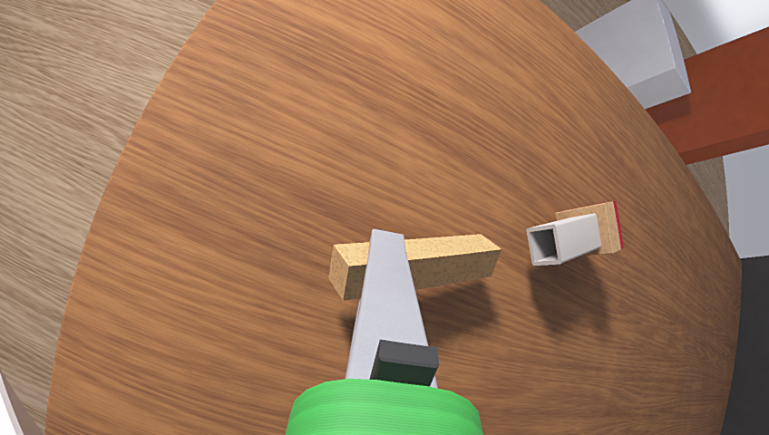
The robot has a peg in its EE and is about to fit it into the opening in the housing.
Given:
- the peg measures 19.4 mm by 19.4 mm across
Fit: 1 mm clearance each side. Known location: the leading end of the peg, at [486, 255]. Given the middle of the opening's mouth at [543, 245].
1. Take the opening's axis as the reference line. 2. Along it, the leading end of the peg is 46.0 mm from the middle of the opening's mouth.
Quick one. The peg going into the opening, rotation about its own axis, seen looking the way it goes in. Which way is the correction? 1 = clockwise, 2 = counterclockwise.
2
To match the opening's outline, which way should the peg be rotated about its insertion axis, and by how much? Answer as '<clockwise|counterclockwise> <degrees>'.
counterclockwise 34
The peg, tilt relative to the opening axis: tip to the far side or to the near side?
far side
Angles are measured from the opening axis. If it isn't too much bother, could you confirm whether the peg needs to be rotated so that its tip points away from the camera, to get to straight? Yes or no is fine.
No
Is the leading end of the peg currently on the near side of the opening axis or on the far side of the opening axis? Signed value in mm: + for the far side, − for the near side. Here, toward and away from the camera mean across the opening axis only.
+8.6
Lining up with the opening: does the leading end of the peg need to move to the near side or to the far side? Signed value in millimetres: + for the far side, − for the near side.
-8.6
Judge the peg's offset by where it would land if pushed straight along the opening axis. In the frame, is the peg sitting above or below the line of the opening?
Above
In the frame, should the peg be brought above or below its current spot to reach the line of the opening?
Below
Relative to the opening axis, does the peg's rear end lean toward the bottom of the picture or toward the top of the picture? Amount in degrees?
up, 5 degrees
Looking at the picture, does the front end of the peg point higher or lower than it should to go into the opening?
lower
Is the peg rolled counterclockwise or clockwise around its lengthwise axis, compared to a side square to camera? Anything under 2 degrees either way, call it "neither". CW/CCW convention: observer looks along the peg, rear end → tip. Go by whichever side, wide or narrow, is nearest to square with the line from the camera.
clockwise
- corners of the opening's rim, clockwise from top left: [529, 232], [552, 228], [558, 260], [534, 261]
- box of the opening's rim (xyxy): [529, 228, 558, 261]
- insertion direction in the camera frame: [0.88, -0.14, 0.46]
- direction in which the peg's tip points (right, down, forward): [0.86, -0.03, 0.50]
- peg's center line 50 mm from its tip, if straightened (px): [419, 272]
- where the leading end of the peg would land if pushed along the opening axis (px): [532, 242]
